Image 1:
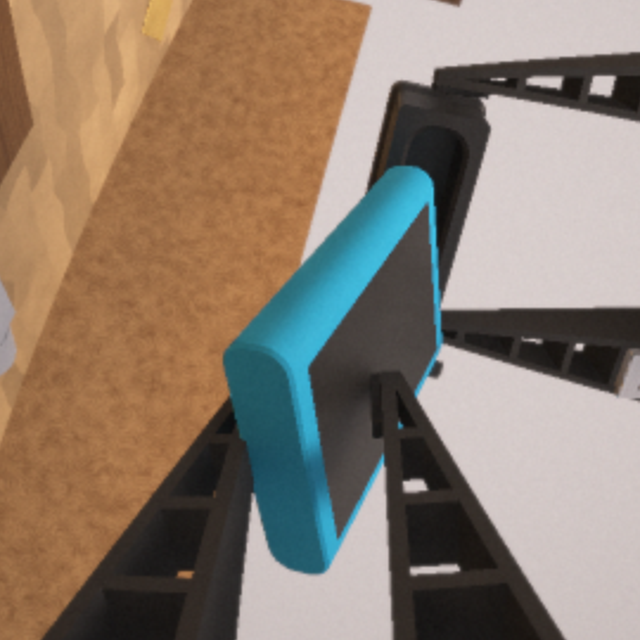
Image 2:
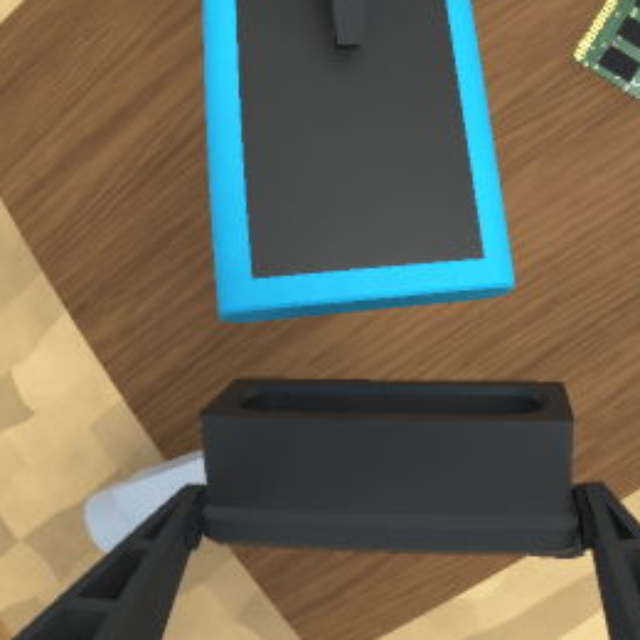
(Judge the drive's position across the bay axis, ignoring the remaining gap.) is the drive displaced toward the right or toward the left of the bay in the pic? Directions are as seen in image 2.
toward the left
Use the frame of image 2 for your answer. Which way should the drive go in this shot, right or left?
It should go right.
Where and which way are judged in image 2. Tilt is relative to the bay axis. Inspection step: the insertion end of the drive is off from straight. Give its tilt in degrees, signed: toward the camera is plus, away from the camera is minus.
20°
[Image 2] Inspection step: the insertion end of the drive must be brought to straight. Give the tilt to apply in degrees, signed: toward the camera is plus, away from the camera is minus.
-20°
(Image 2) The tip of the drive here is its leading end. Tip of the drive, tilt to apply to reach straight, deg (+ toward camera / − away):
-20°
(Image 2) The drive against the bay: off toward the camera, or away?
away
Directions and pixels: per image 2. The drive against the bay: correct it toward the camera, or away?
toward the camera
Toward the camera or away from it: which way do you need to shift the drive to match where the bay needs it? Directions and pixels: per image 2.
Toward
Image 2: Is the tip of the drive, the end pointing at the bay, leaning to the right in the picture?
Yes
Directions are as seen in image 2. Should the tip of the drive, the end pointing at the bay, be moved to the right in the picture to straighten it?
No
